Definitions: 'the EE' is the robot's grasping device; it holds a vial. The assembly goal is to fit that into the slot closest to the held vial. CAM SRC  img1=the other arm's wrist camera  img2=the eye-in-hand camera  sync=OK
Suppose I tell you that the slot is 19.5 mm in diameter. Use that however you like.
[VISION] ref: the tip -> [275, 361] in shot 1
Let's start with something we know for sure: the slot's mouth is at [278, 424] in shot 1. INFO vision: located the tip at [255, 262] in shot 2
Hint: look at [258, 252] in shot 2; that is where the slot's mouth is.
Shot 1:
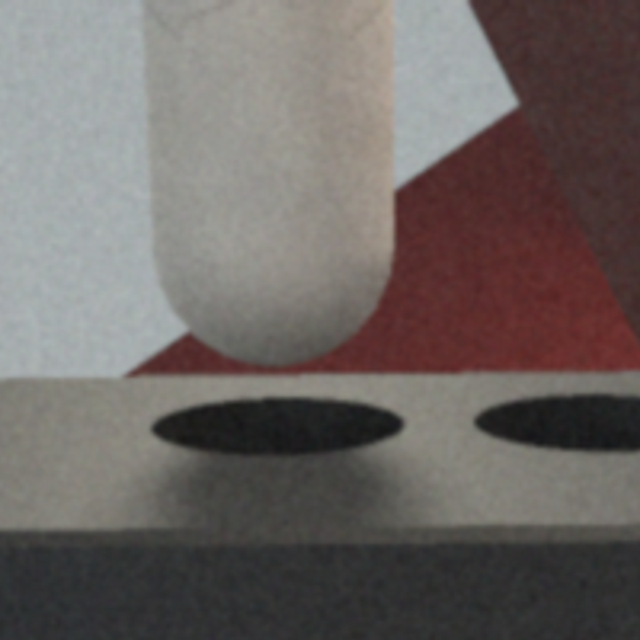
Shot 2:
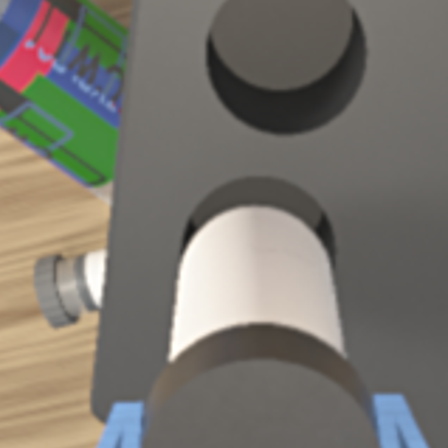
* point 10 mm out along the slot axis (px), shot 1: [275, 293]
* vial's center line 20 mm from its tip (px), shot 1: [269, 85]
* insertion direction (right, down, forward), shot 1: [0.01, 0.92, 0.38]
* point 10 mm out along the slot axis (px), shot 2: [259, 274]
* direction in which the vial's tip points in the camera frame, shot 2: [0.00, -0.39, 0.92]
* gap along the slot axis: 4.8 mm
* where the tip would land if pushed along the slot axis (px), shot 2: [254, 252]
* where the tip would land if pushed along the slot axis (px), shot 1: [277, 423]
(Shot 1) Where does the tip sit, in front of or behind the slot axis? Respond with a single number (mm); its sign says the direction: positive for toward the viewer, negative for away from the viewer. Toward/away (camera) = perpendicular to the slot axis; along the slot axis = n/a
-0.4
